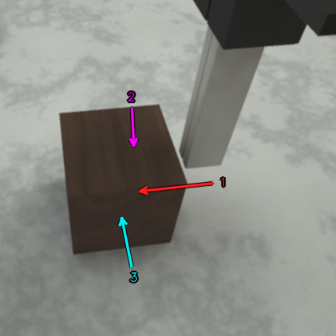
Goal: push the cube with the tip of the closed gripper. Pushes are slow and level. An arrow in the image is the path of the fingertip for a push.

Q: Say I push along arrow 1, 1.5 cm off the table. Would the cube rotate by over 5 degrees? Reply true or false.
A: false
